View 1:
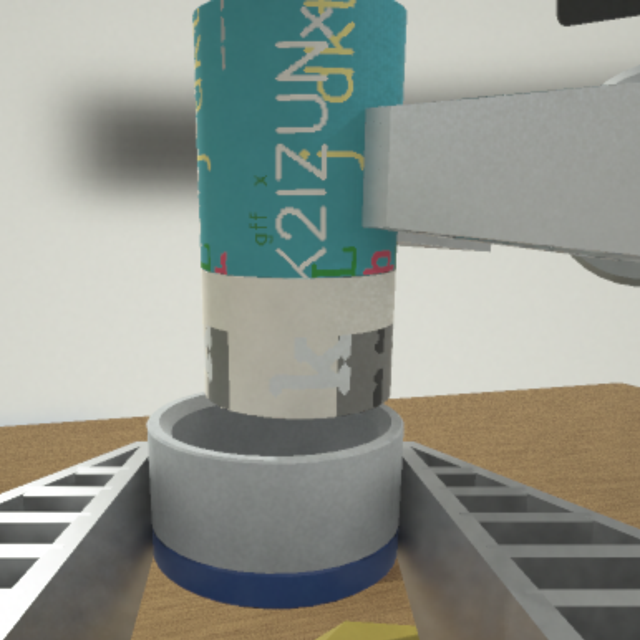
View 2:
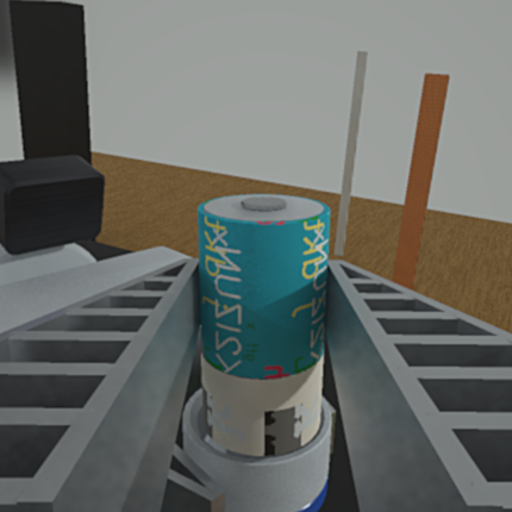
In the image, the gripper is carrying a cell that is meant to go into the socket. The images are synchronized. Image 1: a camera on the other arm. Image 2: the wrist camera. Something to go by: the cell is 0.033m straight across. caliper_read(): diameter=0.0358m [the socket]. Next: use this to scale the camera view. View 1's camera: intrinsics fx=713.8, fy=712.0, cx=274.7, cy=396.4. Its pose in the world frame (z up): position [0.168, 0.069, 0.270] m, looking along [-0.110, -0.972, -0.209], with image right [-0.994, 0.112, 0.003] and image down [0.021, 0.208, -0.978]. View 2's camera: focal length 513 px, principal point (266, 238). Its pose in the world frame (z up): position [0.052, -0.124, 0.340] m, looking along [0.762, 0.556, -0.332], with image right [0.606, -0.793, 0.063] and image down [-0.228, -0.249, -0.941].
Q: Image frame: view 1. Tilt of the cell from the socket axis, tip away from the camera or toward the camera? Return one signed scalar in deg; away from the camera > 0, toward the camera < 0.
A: 1

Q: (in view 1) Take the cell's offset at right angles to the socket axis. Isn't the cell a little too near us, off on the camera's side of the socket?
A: No

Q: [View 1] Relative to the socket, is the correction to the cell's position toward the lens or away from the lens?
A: Toward the lens
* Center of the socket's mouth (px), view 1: (275, 416)
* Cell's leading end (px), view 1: (297, 391)
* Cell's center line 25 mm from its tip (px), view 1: (298, 250)
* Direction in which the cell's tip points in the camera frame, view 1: [0.00, 0.96, 0.28]
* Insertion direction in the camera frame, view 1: [0.00, 0.96, 0.27]
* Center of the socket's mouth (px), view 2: (257, 411)
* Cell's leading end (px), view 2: (261, 417)
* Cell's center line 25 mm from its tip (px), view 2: (262, 337)
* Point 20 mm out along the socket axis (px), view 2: (258, 351)
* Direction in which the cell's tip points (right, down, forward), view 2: [-0.01, 0.96, 0.28]
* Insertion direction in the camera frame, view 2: [-0.02, 0.96, 0.29]
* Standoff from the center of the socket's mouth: 2.9 mm
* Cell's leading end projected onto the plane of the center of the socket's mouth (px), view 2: (261, 426)
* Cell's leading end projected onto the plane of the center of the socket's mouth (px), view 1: (297, 407)

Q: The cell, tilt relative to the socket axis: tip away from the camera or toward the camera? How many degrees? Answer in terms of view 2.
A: Toward, 1°
